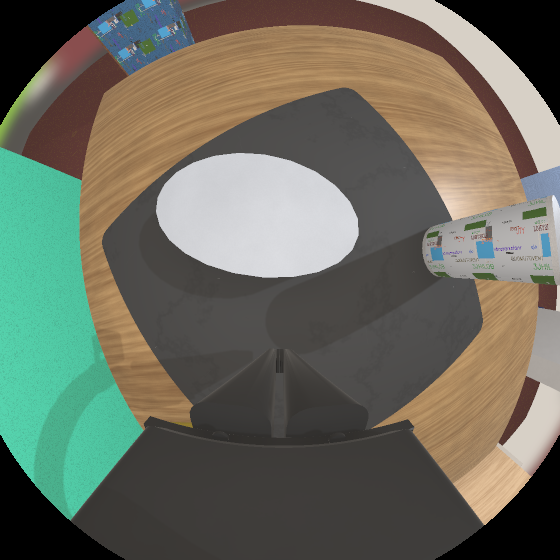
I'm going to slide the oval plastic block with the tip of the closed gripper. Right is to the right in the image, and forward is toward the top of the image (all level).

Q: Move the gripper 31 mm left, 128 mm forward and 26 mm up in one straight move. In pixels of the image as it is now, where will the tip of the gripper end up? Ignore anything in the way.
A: (228, 157)

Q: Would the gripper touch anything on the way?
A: Yes.
